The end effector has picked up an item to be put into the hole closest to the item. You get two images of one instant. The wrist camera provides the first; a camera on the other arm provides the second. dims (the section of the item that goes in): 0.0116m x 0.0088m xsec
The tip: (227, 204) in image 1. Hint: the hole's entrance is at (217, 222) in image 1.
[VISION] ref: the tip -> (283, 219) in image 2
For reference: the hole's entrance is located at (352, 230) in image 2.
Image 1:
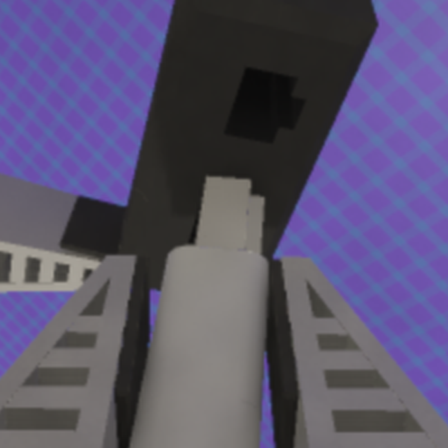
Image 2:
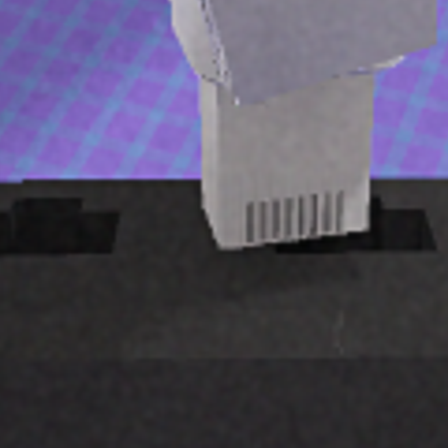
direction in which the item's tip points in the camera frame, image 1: [0.09, -0.61, 0.78]
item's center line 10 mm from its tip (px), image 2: (284, 105)
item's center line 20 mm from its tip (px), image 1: (214, 312)
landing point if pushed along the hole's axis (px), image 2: (283, 228)
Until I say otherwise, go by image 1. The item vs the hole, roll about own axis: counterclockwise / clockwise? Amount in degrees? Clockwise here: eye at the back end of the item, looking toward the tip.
13° counterclockwise
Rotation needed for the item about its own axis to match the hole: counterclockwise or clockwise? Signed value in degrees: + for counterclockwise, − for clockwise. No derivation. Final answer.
-13
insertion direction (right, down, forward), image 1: [0.02, -0.63, 0.77]
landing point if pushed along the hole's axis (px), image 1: (227, 200)
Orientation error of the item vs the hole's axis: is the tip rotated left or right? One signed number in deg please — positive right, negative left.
4
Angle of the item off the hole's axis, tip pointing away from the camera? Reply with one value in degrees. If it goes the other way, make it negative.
1
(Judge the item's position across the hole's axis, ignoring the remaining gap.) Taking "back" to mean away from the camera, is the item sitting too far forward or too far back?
too far forward
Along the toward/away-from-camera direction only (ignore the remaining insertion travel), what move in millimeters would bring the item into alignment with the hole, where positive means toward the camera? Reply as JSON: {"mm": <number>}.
{"mm": -5.2}
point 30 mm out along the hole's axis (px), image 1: (212, 401)
